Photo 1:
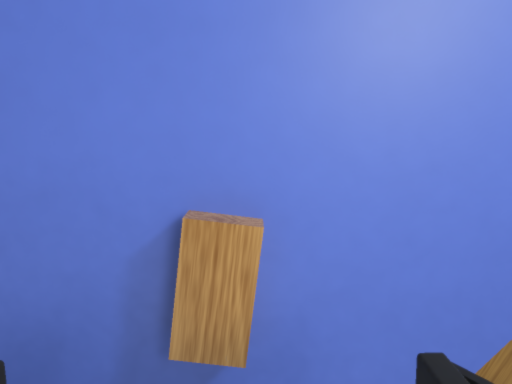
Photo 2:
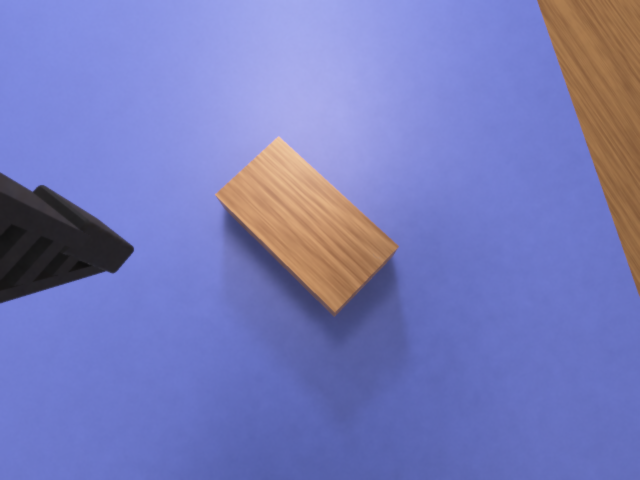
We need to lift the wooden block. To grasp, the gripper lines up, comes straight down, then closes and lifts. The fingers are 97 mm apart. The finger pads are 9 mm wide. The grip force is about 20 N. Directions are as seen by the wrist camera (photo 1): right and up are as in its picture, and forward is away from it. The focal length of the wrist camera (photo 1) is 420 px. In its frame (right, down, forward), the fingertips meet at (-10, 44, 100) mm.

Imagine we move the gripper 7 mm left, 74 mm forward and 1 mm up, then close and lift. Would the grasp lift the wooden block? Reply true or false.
false
